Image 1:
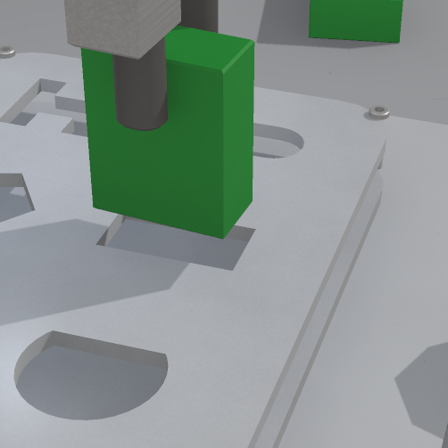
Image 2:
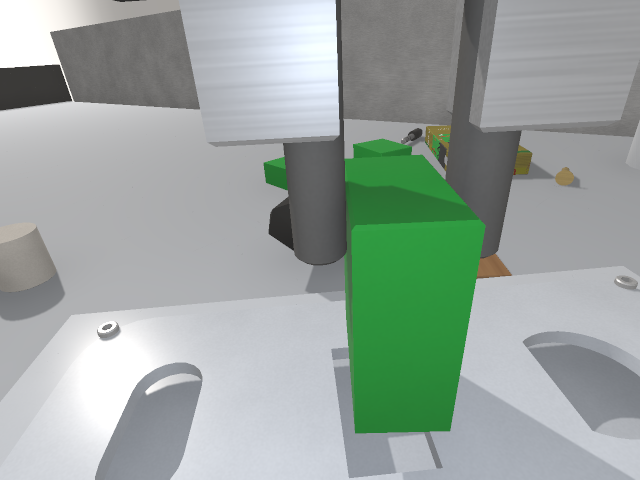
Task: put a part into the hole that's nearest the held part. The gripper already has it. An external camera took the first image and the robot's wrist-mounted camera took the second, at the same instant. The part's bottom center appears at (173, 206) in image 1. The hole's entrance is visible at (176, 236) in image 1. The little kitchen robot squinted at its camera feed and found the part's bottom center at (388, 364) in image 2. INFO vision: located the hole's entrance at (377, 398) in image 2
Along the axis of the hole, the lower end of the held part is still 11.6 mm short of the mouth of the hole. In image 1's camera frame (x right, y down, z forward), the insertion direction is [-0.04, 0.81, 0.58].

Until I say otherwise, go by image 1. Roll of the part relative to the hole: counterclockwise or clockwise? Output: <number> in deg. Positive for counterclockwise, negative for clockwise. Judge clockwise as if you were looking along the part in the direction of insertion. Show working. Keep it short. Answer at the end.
Across its bottom, its midline runs from (112, 191) to (236, 221)
Matched to the hole, that would run from (110, 194) to (238, 218)
So it's rolled about 5° clockwise
Answer: -5

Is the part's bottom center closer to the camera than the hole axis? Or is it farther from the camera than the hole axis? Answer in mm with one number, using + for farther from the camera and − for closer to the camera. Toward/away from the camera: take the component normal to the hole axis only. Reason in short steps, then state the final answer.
Image 1: bottom at (173, 206), hole at (176, 236)
Image 2: bottom at (388, 364), hole at (377, 398)
Let g be the gap along the axis, d the offset away from image 1's camera, and s the offset to the right in image 1
s ≈ -0.7 mm
In image 1 it looks 8.1 mm out along the axis: 0.83 g + 0.56 d = 8.1
In image 2 it looks 8.0 mm out along the axis: 0.63 g - 0.44 d + 0.64 s = 8.0
Solving: g = 11.6 mm, d = -2.7 mm
Answer: -2.7

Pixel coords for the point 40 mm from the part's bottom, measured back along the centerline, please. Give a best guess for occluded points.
(169, 70)

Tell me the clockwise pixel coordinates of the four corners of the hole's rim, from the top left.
(124, 204), (255, 229), (232, 270), (95, 244)

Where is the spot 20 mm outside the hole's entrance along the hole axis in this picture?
(175, 174)

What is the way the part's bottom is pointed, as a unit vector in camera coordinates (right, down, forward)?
[-0.04, 0.81, 0.58]

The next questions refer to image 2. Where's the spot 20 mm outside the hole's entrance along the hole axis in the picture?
(378, 341)

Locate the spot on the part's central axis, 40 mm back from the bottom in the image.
(394, 220)

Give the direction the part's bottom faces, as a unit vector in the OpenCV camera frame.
[0.06, 0.88, 0.47]

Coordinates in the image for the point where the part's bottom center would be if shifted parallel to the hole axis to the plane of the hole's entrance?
(387, 396)

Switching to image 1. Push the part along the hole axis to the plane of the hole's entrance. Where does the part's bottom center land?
(174, 242)
